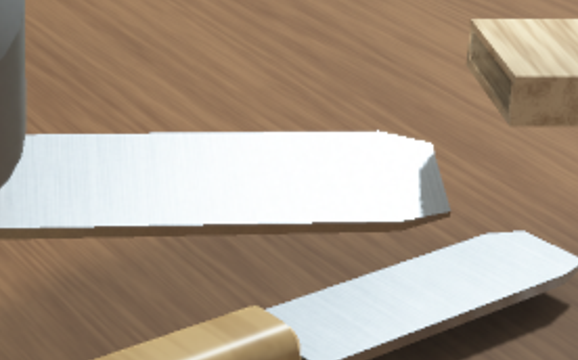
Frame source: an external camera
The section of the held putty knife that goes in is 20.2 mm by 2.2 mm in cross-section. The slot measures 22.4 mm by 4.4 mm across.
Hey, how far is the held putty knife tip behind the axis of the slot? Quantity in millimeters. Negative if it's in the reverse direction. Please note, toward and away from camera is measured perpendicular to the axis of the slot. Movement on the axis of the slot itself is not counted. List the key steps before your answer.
Leading end at [440, 179], slot at [489, 70]
Gap along the axis ≈ 6.1 mm
Pushed straight in, it lands at [479, 178]
Its miss has a component of 10.2 px away from the viewer
Scale that way ≈ 1.8 px/mm
Offset = 10.2 / 1.8 = 5.7 mm
Answer: 5.7

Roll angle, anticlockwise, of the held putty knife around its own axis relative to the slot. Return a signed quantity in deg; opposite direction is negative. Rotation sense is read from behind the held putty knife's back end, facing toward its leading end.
-18

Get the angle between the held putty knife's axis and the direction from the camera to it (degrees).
76

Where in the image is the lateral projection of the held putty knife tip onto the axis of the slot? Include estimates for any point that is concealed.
[449, 70]
